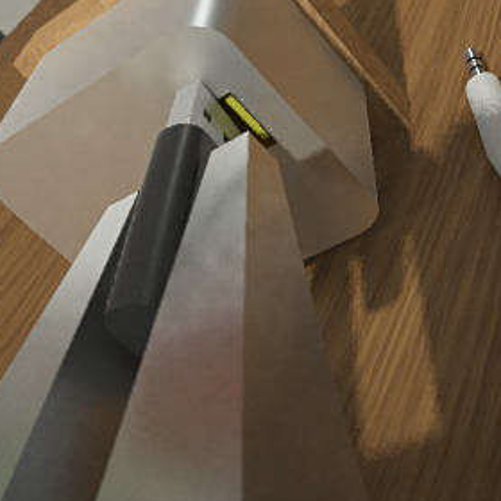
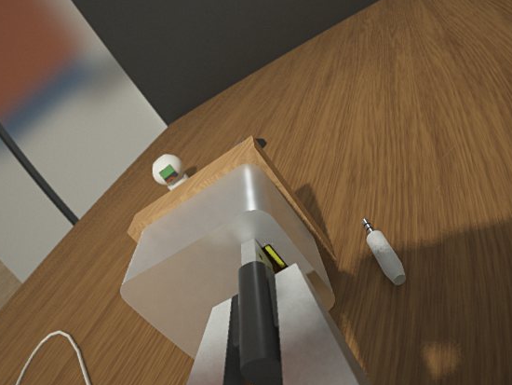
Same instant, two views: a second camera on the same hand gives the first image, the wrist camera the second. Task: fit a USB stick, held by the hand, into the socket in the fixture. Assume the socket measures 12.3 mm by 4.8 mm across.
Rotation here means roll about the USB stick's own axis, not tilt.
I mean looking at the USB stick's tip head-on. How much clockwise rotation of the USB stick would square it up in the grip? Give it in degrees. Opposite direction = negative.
+5
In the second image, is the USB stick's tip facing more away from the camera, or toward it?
Away
